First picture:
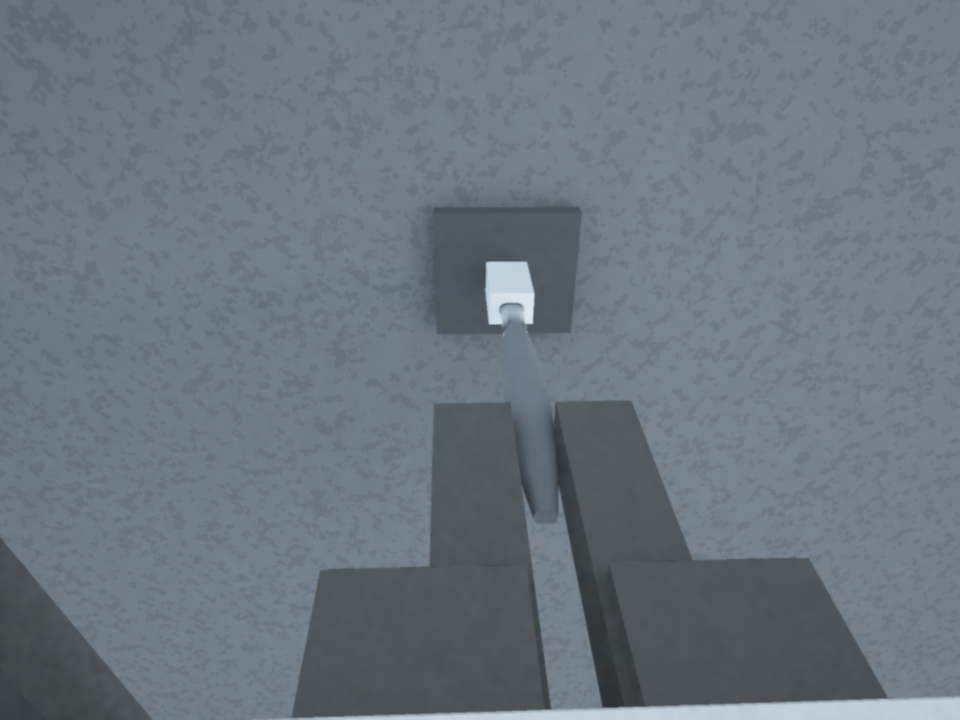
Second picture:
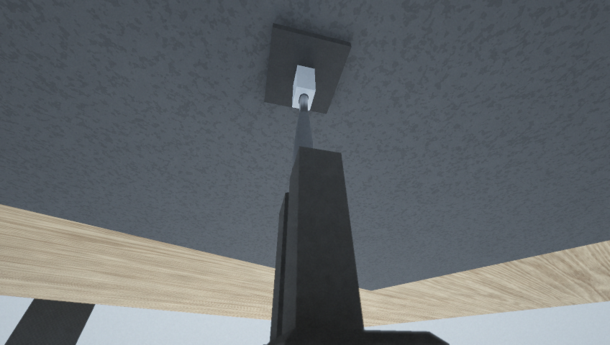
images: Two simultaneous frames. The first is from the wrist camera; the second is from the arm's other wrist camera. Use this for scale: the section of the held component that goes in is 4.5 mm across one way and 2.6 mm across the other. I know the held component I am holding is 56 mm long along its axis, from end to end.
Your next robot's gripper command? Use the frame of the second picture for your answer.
It's lined up and straight, so push it straight in.
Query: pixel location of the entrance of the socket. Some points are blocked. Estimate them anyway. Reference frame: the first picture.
[511, 309]
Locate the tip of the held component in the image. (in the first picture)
[511, 310]
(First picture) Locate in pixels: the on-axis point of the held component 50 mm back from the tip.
[540, 485]
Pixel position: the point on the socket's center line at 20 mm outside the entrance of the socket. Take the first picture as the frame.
[520, 365]
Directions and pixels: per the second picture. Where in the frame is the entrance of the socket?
[303, 99]
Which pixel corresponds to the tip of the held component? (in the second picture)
[303, 99]
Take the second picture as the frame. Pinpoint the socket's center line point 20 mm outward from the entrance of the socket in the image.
[303, 138]
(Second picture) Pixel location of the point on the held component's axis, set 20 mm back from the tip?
[303, 139]
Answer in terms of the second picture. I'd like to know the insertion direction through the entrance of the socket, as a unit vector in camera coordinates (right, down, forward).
[0.00, -0.78, 0.62]
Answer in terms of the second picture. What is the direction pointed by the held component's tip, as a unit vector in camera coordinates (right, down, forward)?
[0.00, -0.78, 0.62]
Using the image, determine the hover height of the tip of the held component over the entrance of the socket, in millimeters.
0.1 mm
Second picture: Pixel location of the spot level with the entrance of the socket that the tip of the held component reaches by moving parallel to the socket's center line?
[303, 99]
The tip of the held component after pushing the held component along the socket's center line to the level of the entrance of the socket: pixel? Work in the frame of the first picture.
[511, 309]
